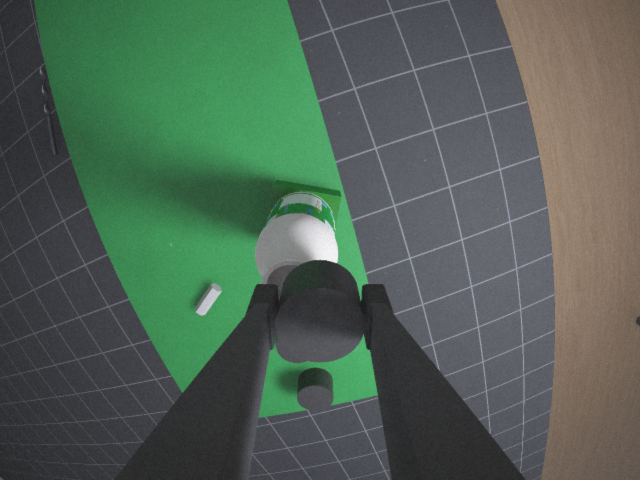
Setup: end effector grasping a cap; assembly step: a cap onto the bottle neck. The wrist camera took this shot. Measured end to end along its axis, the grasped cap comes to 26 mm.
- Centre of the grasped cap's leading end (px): [320, 294]
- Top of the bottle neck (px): [291, 288]
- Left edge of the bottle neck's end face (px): [261, 285]
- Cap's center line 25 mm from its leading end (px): [320, 325]
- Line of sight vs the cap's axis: 28 deg
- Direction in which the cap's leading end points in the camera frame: [0.00, -0.34, 0.94]
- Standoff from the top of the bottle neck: 7.9 mm
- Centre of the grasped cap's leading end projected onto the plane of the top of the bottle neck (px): [320, 286]
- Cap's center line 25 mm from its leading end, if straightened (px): [320, 325]
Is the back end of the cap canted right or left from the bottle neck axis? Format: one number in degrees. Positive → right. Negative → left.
0
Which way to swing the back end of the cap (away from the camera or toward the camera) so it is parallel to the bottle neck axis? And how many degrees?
0 deg
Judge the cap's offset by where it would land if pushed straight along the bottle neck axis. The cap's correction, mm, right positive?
-13.4 mm
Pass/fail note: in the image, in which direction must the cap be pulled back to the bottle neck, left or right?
Left
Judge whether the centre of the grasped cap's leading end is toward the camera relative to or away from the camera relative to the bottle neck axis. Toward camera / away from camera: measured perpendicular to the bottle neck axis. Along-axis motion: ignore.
Toward
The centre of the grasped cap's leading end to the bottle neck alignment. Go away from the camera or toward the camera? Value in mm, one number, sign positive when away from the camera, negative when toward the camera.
1.8
